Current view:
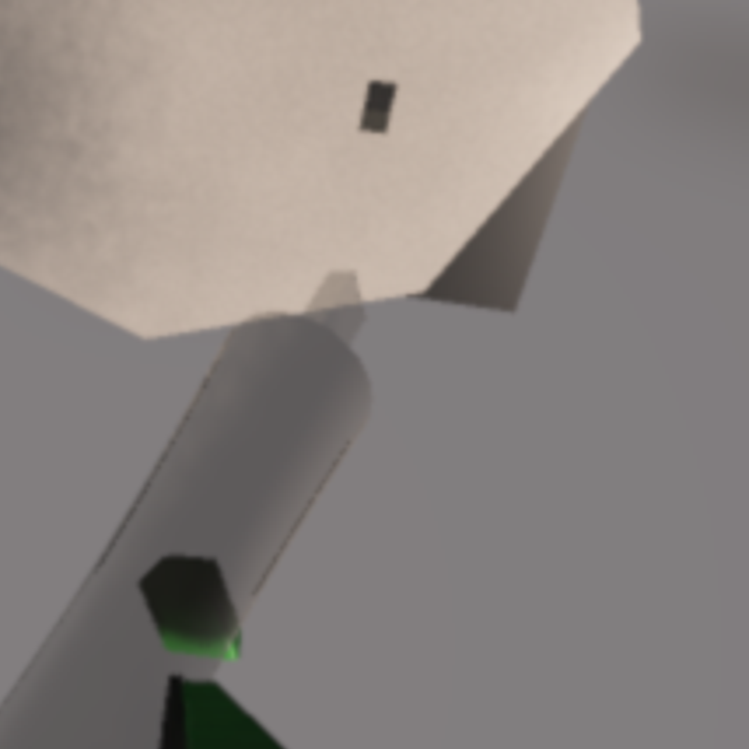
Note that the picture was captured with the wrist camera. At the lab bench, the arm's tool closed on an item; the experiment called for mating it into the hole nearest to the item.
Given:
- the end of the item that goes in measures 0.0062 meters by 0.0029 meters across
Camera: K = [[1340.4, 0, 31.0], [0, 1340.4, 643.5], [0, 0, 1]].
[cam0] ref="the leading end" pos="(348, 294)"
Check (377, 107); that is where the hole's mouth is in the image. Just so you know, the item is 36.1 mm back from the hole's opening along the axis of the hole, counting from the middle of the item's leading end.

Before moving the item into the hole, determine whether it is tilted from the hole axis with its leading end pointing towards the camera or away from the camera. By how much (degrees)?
1° towards
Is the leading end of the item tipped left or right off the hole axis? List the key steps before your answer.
Leading end at (348, 294)
50 mm back along its center line: (152, 621)
If it were straight, that would be at (291, 648)
The difference has a component of 142.8 px left
At about 11.44 px/mm, that's 142.8 / 11.44 = 12.5 mm
Its back end leans asin(12.5 / 50) = 14° that way, so its leading end points right
So: right
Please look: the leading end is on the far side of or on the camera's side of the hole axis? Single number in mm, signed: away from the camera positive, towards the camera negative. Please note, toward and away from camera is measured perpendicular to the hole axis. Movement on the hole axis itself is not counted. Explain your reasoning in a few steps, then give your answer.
Leading end at (348, 294), hole at (377, 107)
Gap along the axis ≈ 36.1 mm
Pushed straight in, it lands at (376, 116)
Its miss has a component of 9.1 px away from the camera
Scale that way ≈ 7.58 px/mm
Offset = 9.1 / 7.58 = 1.2 mm
So: 1.2
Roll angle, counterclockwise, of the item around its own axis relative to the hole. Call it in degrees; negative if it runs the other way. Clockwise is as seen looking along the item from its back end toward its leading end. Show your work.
Across its leading end, its midline runs from (335, 294) to (360, 293)
Matched to the hole, that would run from (335, 290) to (360, 298)
So it's rolled about 23° counterclockwise
So: 23
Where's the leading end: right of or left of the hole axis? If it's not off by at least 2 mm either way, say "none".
none
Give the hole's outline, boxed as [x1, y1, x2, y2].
[358, 79, 397, 134]
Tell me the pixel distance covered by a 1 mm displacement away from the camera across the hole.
7.6
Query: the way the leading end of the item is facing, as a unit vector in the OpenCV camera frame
[0.47, -0.72, 0.51]
